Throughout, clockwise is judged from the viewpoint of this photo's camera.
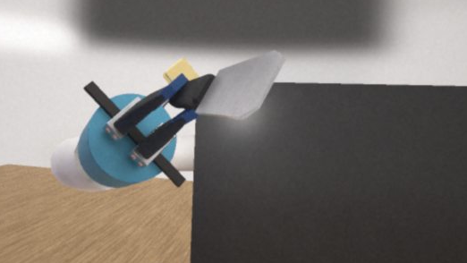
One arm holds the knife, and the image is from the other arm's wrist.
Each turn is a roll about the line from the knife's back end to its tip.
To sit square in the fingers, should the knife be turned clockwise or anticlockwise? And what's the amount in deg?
17.2° clockwise
